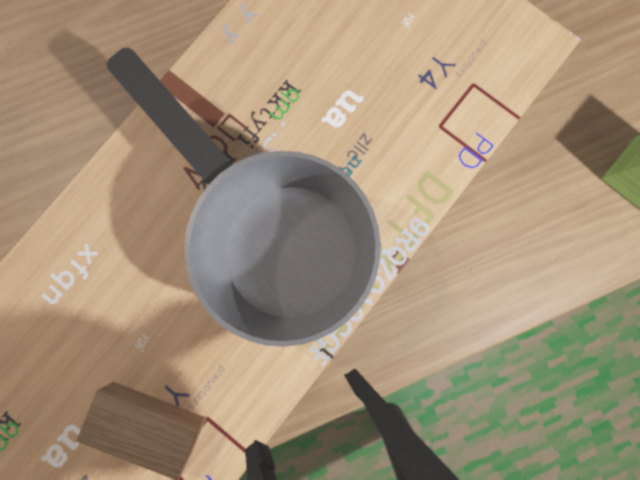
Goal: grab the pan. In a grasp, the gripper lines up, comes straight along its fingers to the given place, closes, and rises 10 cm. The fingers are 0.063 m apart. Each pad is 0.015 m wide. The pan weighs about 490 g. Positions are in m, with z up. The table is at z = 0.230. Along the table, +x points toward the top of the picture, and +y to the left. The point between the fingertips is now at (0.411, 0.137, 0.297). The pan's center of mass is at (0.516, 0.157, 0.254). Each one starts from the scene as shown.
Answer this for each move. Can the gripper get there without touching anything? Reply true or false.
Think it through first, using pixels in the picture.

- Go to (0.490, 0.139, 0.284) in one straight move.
Path of the gripper's tip: (305, 410) to (303, 278)
Height above the table: 0.067 m to 0.054 m
After 0.034 m, a finger hits the pan at (348, 321).
Answer: false

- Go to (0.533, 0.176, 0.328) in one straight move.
Path of the gripper's tip: (305, 410) to (231, 200)
Height above the table: 0.067 m to 0.098 m
Nothing is in the way.
Answer: true
